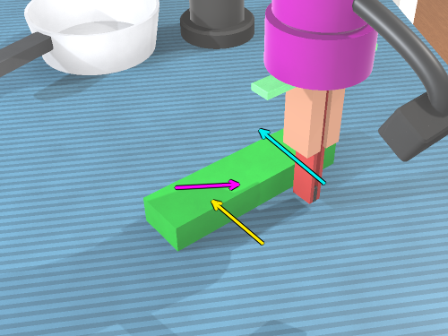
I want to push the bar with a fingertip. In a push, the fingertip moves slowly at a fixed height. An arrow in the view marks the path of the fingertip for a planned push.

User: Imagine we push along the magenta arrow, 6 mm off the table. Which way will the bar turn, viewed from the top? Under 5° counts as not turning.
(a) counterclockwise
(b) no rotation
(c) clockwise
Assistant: a
